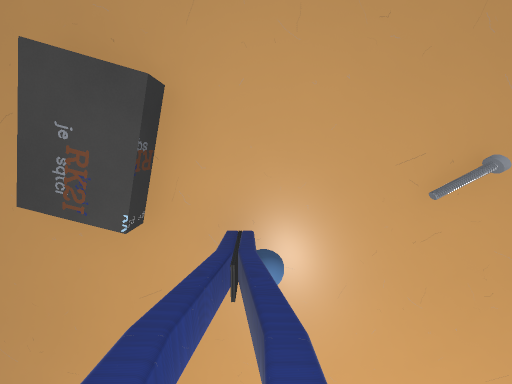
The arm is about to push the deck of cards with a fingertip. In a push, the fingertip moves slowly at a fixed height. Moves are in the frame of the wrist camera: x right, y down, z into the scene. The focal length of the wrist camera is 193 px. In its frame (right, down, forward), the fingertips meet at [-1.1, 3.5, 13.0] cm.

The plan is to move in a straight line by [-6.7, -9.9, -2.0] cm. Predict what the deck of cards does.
It slides, and turns counterclockwise by about 30° (seen from above).
